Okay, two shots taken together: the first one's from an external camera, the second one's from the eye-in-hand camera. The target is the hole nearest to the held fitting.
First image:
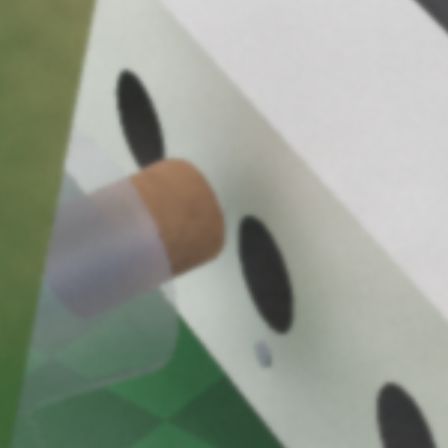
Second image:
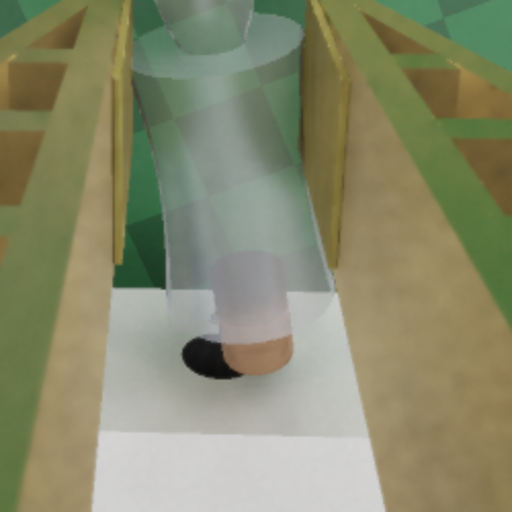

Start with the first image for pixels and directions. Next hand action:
Tilt the held fitting's tail end 6° up in the image and 7° away from the camera, pivoting on its tip. Shift the held fitting 6.0 mm down in the image. Then guide it straight in.
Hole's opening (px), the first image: (265, 274)
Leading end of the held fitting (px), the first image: (194, 207)
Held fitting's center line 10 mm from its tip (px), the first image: (77, 260)
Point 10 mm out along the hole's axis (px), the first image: (138, 316)
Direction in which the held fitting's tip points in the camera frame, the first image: [0.83, -0.40, 0.40]
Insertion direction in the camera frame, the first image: [0.91, -0.31, 0.29]
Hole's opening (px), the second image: (219, 355)
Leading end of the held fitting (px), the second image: (259, 353)
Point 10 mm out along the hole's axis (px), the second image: (222, 280)
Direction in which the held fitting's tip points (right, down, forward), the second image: [0.16, 0.94, 0.30]
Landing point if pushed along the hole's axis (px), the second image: (257, 380)
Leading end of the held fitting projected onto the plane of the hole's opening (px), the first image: (238, 194)
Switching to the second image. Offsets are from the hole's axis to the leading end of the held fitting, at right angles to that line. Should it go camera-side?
No.
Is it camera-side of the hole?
Yes.
